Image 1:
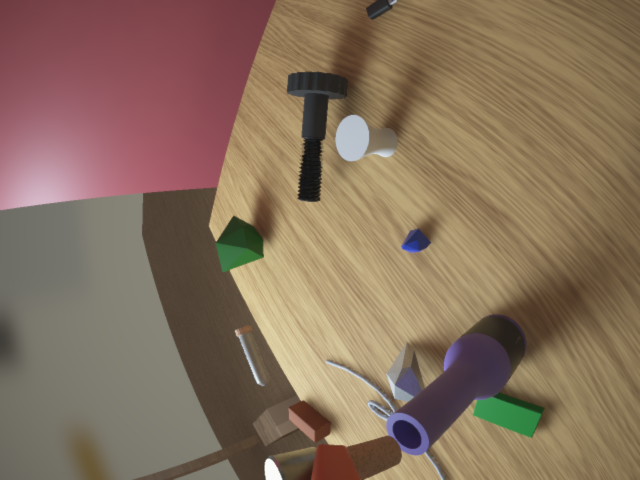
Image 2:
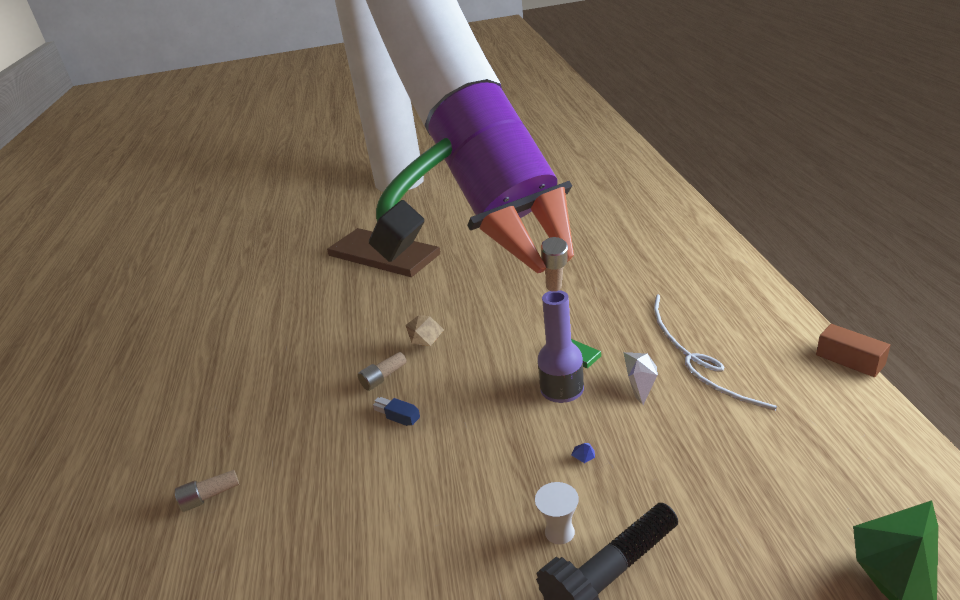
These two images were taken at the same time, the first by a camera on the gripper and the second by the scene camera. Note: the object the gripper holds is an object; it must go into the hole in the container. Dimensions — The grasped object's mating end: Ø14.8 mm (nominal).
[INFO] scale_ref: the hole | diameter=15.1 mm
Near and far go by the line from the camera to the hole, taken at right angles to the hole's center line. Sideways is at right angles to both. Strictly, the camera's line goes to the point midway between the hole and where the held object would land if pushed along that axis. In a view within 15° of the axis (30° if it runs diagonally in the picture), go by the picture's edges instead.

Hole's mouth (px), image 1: (406, 434)
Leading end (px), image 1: (390, 450)
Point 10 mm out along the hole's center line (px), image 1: (390, 447)
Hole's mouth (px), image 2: (555, 297)
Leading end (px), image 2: (553, 285)
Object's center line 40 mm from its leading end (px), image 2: (554, 251)
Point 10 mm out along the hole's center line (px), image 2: (554, 287)
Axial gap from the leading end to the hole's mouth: 11.1 mm
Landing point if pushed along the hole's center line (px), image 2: (554, 296)
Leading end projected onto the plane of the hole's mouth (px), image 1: (408, 435)
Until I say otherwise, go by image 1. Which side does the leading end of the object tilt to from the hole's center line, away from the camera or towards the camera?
Away
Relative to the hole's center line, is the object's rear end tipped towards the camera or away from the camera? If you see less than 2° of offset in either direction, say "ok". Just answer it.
Towards
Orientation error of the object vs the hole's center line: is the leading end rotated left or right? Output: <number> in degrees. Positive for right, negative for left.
16
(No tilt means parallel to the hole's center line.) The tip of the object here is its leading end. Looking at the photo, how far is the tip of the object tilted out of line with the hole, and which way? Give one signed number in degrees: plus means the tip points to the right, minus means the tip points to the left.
16°
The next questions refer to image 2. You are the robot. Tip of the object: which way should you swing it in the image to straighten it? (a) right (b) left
a
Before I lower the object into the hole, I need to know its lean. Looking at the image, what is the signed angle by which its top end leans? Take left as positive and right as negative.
-3°
